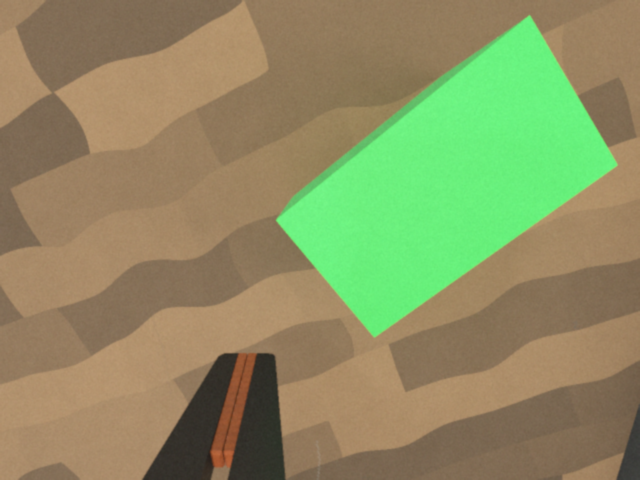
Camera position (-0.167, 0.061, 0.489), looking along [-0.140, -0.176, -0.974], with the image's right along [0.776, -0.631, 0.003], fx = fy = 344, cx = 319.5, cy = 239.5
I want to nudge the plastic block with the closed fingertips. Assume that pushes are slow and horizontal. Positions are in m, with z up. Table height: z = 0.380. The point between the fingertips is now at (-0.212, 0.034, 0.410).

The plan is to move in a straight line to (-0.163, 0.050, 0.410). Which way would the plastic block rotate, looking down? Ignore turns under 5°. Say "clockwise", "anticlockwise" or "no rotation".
clockwise

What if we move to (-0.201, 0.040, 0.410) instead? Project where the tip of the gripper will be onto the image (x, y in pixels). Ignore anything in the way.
(268, 318)

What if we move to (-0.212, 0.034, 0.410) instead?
(250, 357)

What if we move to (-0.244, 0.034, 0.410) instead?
(161, 425)
